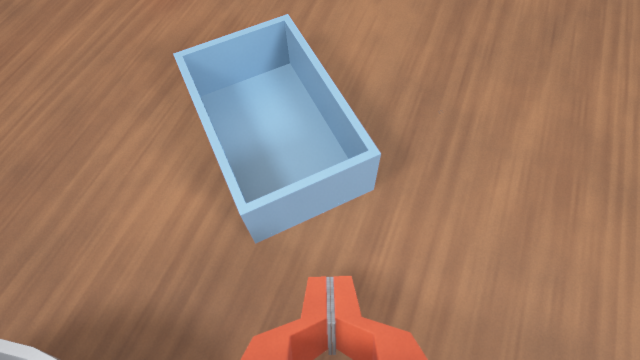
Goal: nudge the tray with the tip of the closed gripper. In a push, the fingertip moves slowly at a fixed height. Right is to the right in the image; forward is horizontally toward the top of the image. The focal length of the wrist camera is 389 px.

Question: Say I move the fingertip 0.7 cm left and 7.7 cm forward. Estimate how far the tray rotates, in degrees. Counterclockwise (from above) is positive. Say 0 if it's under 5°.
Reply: 11

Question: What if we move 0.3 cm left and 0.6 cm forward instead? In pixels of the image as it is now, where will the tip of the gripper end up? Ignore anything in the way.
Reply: (323, 277)

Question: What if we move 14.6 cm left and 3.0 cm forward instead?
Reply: (13, 228)

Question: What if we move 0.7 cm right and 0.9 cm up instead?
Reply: (346, 285)

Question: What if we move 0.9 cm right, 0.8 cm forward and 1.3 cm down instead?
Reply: (350, 279)
